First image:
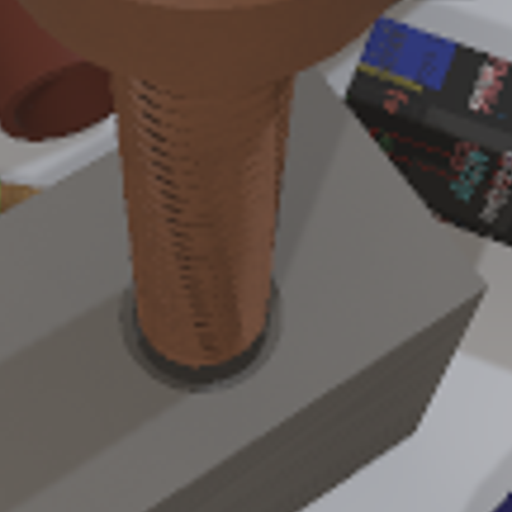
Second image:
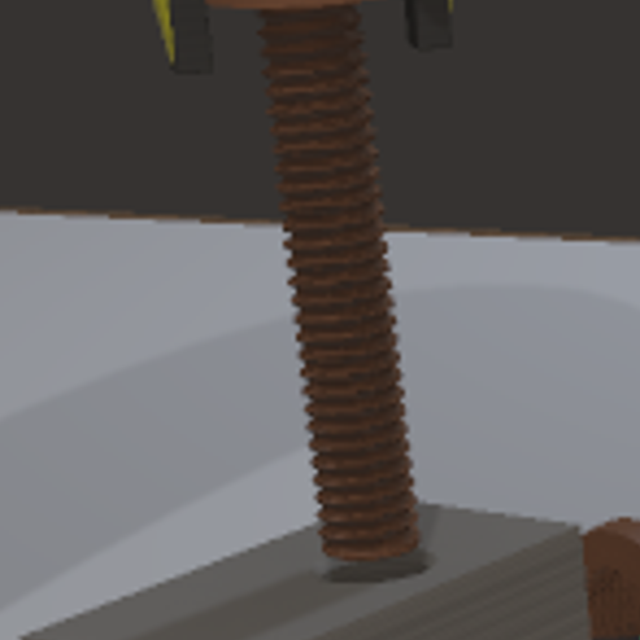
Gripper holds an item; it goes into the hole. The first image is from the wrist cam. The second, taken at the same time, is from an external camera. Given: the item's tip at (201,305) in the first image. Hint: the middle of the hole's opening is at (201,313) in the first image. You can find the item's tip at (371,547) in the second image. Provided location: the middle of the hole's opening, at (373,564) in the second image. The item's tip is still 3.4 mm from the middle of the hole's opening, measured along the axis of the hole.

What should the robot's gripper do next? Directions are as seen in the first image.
It's lined up and straight, so slide it straight in.
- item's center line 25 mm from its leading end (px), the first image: (202,241)
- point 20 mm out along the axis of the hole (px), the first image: (201,264)
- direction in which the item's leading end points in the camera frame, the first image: [-0.03, 0.43, 0.90]
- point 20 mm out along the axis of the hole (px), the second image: (361,463)
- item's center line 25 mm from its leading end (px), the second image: (356,419)
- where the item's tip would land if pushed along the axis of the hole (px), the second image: (373,564)
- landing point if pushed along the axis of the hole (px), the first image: (201,313)
